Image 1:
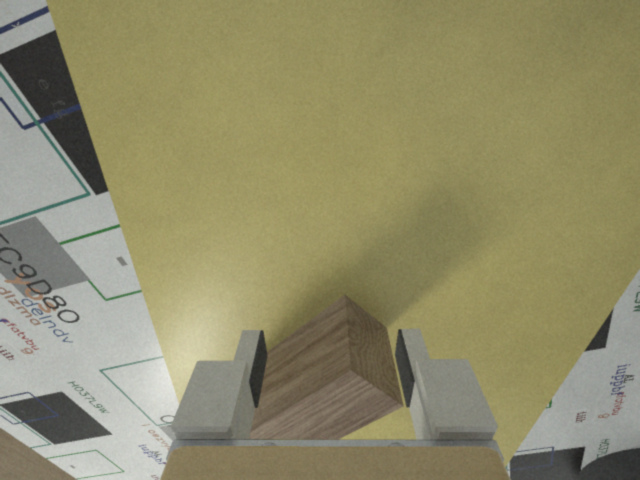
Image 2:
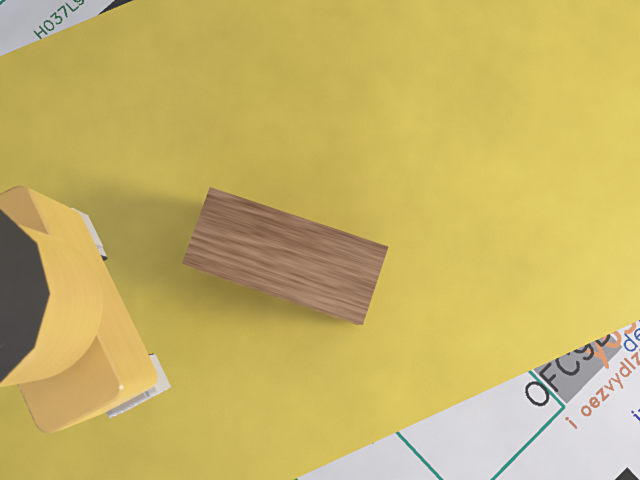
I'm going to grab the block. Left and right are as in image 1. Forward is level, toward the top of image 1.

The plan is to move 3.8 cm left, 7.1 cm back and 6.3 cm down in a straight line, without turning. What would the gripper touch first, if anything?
The block
